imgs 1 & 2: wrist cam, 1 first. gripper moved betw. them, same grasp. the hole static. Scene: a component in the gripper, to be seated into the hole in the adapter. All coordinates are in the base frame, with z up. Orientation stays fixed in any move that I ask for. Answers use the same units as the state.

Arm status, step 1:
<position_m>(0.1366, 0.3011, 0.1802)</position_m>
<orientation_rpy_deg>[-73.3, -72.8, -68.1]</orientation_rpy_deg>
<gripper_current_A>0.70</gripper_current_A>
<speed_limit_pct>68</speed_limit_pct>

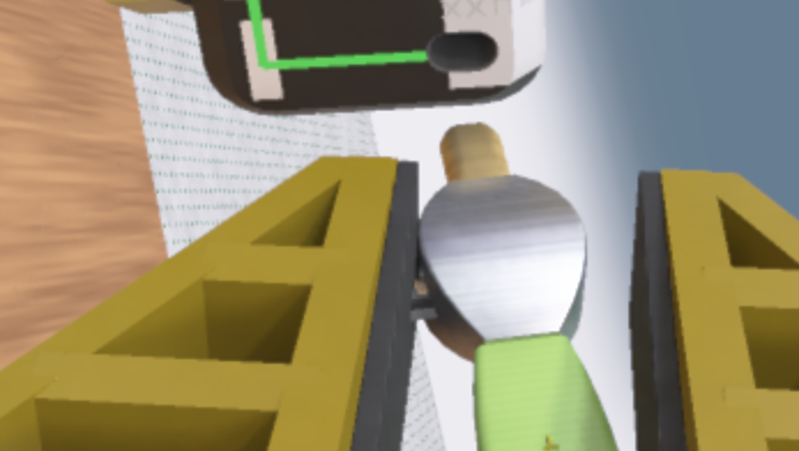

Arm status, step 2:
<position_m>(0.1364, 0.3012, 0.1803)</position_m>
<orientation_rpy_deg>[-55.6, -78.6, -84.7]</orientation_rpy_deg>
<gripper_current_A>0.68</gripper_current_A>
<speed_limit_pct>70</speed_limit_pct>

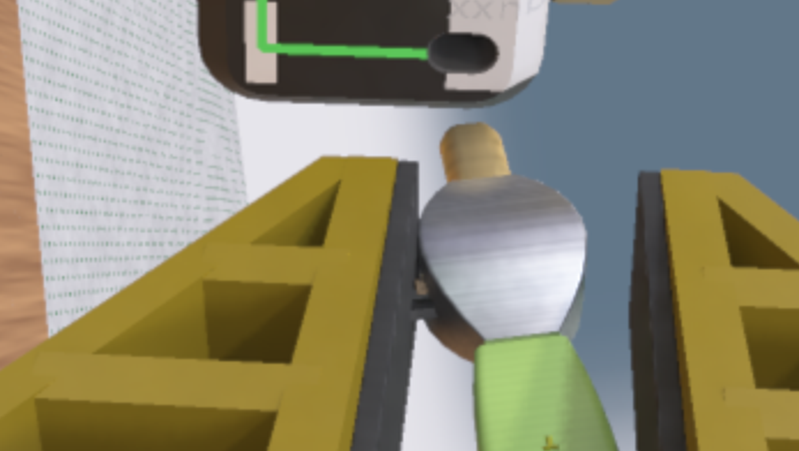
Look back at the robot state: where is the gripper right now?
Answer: (0.1364, 0.3012, 0.1803)
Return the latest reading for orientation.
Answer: [-55.6, -78.6, -84.7]
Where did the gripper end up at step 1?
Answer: (0.1366, 0.3011, 0.1802)
